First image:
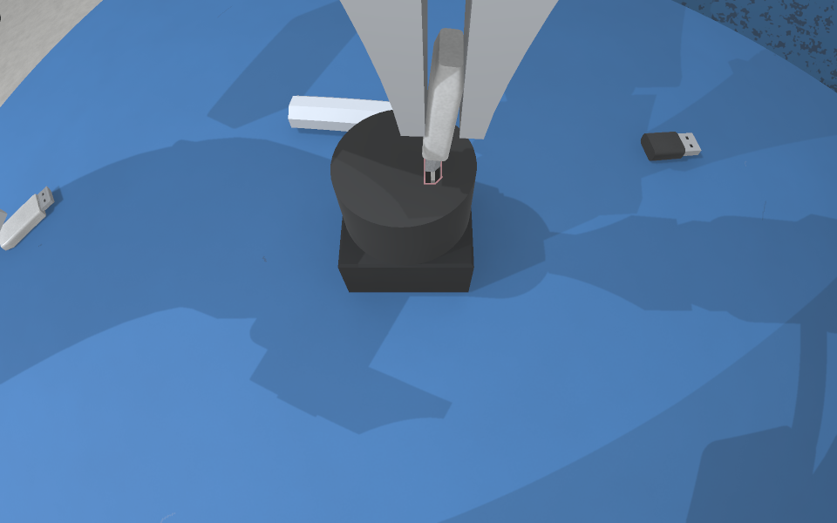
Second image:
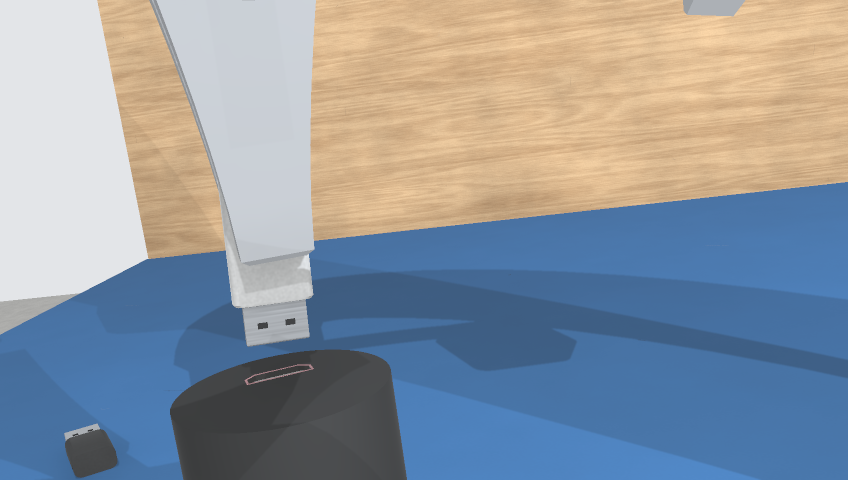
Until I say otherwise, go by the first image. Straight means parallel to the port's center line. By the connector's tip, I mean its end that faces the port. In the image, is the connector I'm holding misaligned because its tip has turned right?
No
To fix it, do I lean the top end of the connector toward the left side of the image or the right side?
Left side
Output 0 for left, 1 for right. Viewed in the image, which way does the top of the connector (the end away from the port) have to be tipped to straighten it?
0
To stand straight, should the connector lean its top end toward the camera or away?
away
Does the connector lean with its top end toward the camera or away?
toward
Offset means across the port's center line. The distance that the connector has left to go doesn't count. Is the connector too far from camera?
No
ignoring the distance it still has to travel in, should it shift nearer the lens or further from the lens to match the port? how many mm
further from the lens, 1.1 mm
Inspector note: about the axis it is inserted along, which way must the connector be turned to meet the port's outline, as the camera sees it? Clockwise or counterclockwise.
counterclockwise
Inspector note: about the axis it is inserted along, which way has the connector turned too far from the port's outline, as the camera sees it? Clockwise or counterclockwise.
clockwise
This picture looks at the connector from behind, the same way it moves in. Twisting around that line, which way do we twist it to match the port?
Counterclockwise.
